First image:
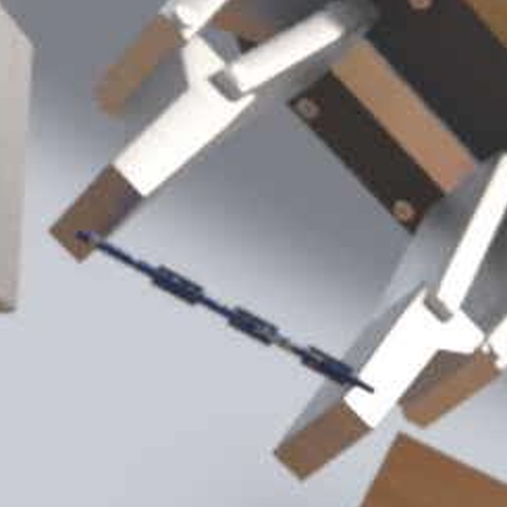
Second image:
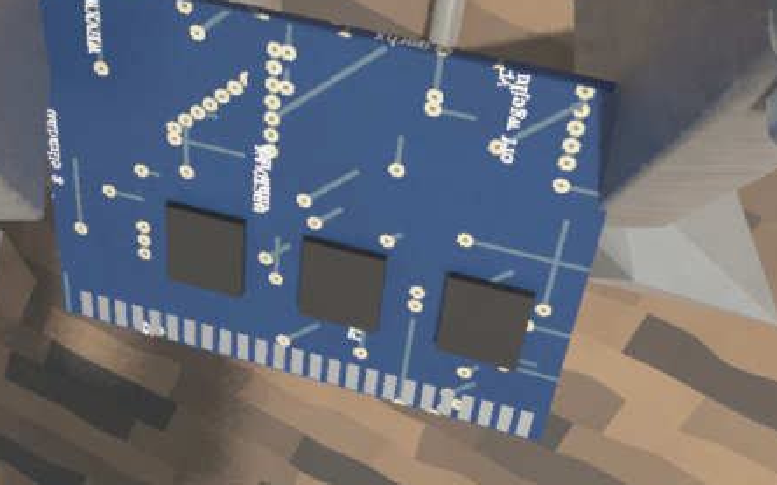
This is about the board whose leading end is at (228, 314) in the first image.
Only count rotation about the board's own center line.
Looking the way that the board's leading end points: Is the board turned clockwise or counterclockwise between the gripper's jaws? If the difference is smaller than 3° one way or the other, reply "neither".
clockwise
